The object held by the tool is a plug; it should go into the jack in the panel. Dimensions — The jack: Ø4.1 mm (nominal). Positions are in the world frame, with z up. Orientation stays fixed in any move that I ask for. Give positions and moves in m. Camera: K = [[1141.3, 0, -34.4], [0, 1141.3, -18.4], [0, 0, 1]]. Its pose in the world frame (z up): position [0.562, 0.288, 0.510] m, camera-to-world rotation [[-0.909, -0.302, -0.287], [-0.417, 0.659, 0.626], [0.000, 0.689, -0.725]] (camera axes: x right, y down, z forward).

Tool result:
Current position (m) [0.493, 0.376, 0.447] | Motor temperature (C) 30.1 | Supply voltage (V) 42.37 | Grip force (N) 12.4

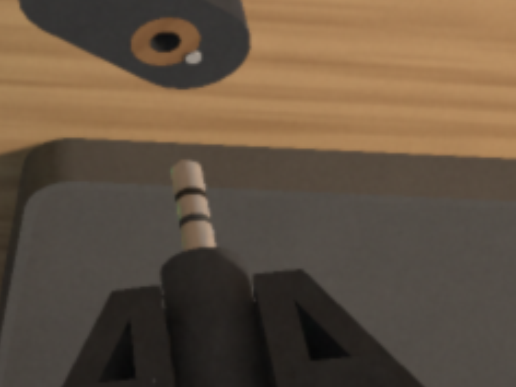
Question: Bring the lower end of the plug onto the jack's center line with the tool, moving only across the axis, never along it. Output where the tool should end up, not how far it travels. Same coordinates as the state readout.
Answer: [0.493, 0.376, 0.447]
